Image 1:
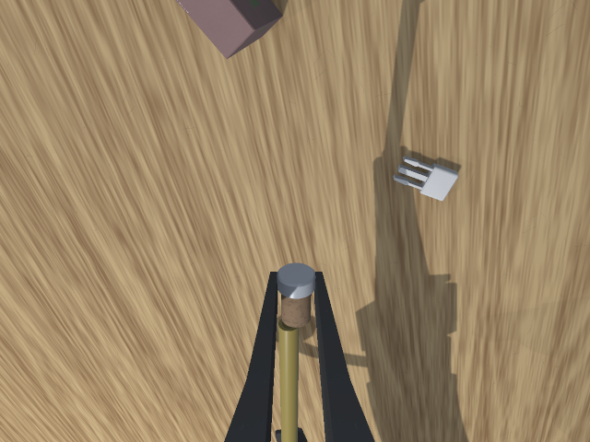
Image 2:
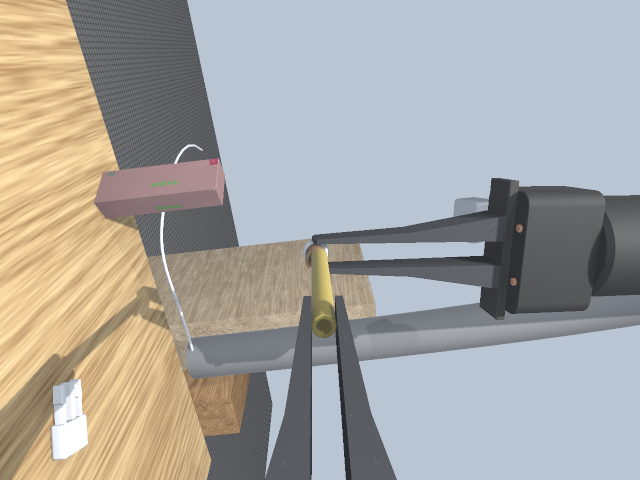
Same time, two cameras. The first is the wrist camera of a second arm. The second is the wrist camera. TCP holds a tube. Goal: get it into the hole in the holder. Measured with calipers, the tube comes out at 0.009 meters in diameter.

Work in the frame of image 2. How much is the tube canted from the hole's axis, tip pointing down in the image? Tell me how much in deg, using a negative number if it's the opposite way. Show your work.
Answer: Tip at (319, 256)
50 mm back along its center line: (321, 282)
If it were straight, that would be at (321, 282)
The difference has a component of 0.0 px up in the image
At about 2.01 px/mm, that's 0.0 / 2.01 = 0.0 mm
Its tail end leans asin(0.0 / 50) = 0° that way
Final answer: 0
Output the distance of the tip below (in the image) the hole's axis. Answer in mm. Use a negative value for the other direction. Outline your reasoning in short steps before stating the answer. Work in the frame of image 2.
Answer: Tip at (319, 256), hole at (315, 260)
Gap along the axis ≈ 2.0 mm
Pushed straight in, it lands at (319, 255)
Its miss has a component of 5.2 px up in the image
Scale that way ≈ 1.63 px/mm
Offset = 5.2 / 1.63 = 3.2 mm
Final answer: -3.2
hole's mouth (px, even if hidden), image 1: (296, 316)
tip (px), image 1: (288, 323)
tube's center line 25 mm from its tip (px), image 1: (289, 362)
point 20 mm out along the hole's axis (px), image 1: (295, 349)
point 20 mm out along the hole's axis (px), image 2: (316, 270)
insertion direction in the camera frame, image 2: [-0.01, -0.24, 0.97]
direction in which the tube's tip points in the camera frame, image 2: [-0.01, -0.24, 0.97]
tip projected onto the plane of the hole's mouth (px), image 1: (288, 320)
